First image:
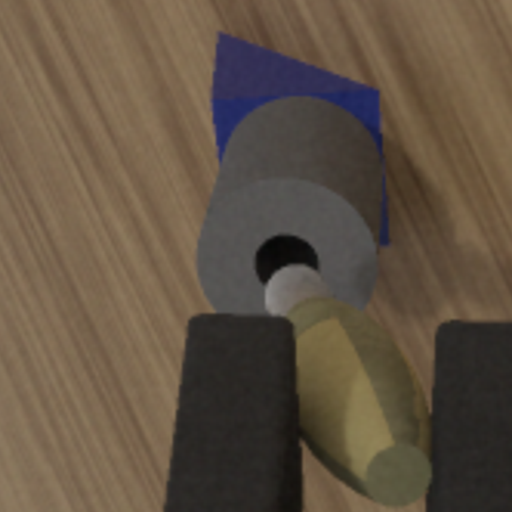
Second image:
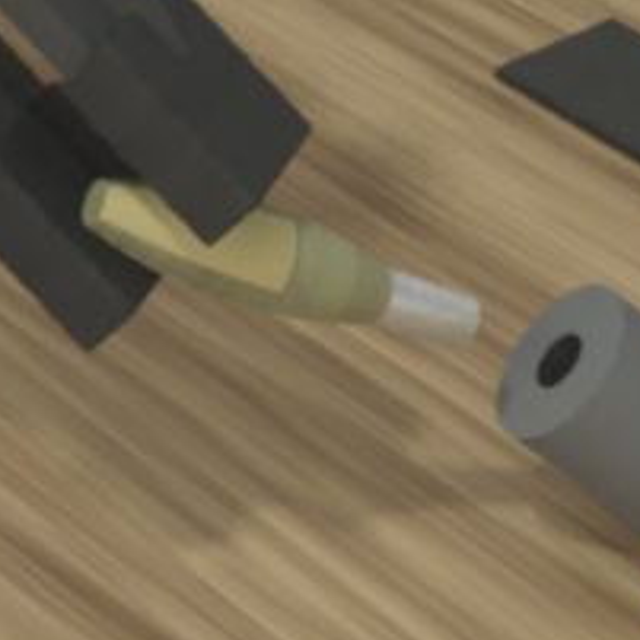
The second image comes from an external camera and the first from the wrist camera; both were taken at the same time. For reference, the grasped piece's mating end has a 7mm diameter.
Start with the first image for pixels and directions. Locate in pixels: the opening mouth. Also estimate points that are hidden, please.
(286, 264)
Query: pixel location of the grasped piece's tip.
(295, 295)
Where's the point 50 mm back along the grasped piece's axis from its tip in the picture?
(397, 474)
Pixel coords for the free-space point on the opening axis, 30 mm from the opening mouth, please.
(265, 389)
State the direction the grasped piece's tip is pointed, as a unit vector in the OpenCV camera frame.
[-0.22, -0.40, 0.89]
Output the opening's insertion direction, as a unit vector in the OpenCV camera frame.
[0.02, -0.54, 0.84]
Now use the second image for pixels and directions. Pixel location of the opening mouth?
(559, 360)
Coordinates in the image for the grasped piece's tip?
(464, 324)
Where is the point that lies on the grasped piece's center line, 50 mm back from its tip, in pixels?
(98, 204)
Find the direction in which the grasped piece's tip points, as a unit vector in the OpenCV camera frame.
[0.87, 0.33, 0.37]
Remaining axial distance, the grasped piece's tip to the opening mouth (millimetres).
14 mm
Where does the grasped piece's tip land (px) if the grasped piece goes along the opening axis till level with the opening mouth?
(549, 386)
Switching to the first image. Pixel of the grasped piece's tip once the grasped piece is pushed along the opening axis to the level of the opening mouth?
(304, 241)
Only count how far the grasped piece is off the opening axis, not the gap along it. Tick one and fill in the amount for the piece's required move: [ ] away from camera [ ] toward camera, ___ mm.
Away from camera, 3 mm
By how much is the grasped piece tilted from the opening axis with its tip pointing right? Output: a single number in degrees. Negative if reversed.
-12
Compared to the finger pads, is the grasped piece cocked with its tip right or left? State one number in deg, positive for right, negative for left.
-13
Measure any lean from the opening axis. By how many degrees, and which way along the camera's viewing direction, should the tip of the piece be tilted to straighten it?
11° toward the camera
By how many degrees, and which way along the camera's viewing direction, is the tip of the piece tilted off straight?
11° away from the camera
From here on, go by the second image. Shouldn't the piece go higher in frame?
Yes
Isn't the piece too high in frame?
No
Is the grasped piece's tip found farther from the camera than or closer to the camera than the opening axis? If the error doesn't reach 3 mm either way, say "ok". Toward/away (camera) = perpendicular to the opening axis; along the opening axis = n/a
ok
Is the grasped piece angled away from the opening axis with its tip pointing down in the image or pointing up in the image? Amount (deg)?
up, 16°
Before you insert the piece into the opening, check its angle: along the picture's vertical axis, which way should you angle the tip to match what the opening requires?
Down
